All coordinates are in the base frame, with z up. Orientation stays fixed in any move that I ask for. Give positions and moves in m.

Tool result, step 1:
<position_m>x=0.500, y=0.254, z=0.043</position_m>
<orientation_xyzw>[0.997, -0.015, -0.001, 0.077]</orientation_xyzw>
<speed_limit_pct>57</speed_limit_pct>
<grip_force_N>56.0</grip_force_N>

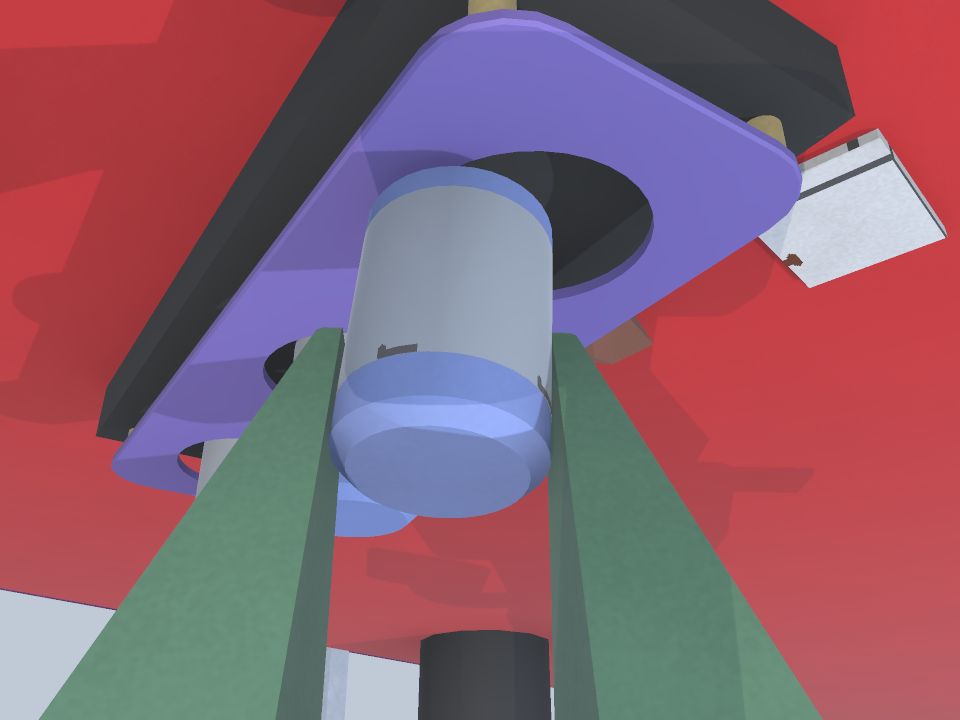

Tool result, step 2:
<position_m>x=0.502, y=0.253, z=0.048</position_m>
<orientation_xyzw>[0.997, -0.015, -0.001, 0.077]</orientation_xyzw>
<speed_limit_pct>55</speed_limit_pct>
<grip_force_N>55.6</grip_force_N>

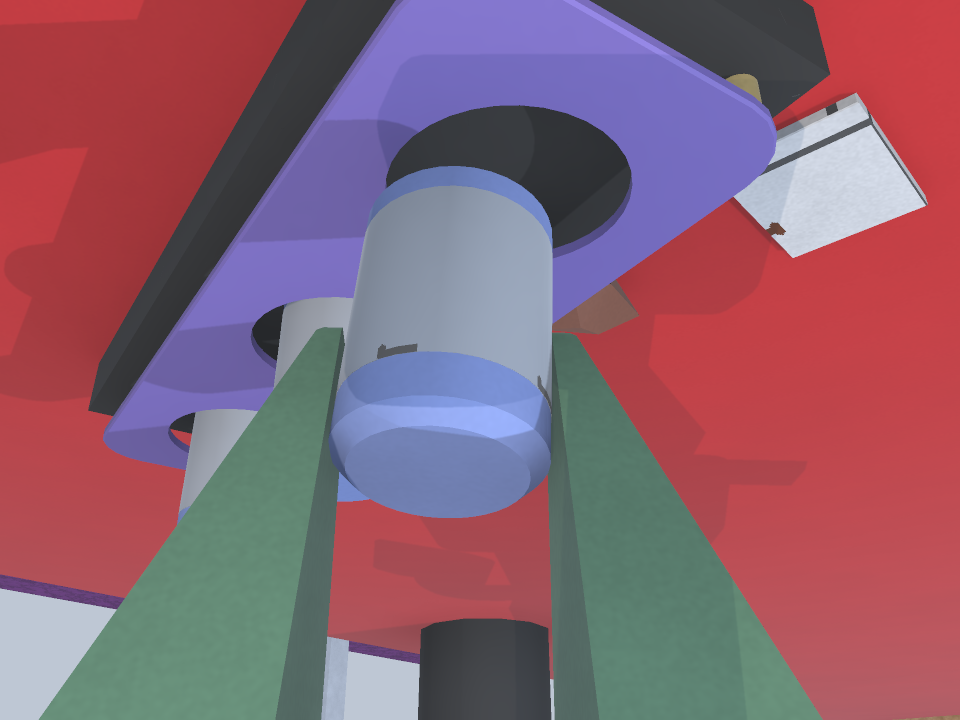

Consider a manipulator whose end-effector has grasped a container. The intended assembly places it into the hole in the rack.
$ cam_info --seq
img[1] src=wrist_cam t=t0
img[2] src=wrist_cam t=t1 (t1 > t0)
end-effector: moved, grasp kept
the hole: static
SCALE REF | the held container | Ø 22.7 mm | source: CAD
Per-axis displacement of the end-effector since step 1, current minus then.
x=0.002, y=-0.001, z=0.005
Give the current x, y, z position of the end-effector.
x=0.502, y=0.253, z=0.048
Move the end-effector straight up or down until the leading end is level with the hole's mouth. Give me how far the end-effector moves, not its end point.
x=0.000, y=0.000, z=-0.008
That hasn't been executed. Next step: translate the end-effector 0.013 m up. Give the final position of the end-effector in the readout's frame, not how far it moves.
x=0.502, y=0.253, z=0.061
